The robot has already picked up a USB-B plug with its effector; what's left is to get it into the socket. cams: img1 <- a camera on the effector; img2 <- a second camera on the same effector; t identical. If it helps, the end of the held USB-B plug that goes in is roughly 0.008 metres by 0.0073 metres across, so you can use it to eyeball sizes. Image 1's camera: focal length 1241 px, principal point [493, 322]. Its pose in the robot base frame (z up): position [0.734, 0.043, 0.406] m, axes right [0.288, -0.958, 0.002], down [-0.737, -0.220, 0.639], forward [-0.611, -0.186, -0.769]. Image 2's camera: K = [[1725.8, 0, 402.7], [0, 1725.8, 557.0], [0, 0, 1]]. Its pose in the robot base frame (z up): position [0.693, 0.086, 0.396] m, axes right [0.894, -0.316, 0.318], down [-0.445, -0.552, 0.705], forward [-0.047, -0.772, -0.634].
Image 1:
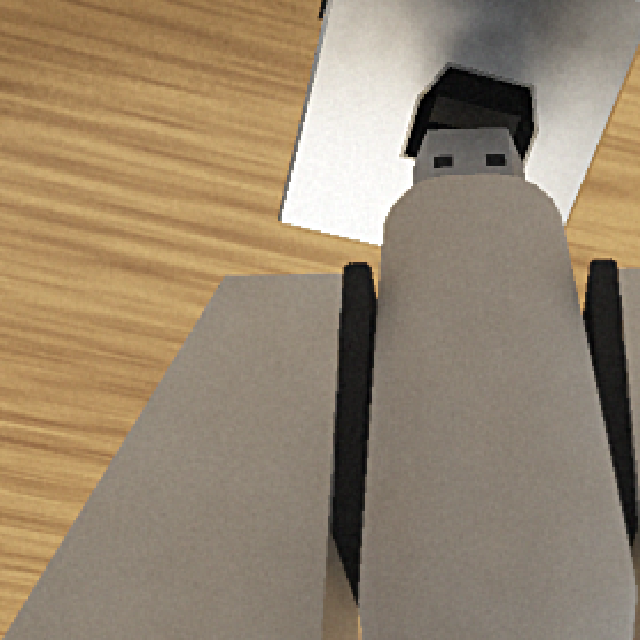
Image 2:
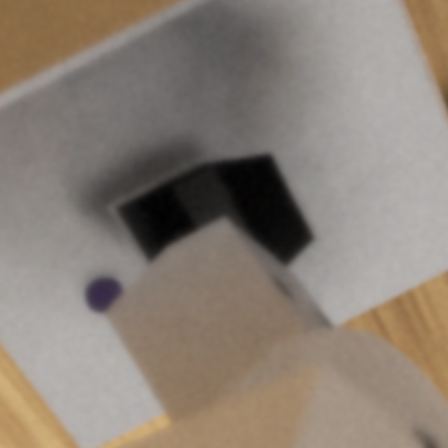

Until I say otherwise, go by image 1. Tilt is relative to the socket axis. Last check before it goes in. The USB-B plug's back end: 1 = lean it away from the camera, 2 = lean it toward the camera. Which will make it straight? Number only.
1

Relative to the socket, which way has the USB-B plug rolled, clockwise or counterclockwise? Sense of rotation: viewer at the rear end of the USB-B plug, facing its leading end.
Counterclockwise

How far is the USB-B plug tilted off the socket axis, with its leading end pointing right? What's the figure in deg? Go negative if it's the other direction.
-2

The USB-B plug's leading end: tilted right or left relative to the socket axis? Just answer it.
Left

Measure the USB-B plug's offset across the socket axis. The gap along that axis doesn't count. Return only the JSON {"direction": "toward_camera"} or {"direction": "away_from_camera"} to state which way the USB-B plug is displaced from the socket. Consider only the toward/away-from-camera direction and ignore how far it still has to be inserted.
{"direction": "away_from_camera"}
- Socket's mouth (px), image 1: [474, 124]
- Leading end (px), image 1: [468, 174]
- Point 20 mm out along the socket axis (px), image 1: [471, 293]
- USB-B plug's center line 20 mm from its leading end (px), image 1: [478, 320]
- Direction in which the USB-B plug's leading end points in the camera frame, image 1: [-0.05, -0.53, 0.85]
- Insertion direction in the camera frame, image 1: [0.00, -0.64, 0.77]
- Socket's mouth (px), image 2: [223, 232]
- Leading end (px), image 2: [207, 296]
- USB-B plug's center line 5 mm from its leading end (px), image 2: [246, 353]
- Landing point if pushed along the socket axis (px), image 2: [189, 251]
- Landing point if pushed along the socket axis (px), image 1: [468, 146]
